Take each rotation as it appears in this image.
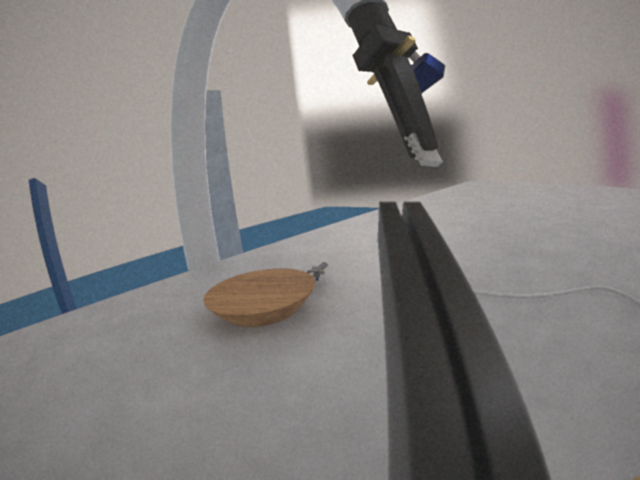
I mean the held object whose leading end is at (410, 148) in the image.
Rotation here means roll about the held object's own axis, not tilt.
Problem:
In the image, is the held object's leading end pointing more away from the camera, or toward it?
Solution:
toward
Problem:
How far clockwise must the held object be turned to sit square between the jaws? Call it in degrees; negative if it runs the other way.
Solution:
+14
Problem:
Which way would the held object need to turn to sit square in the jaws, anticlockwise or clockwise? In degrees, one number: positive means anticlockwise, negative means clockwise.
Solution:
-14
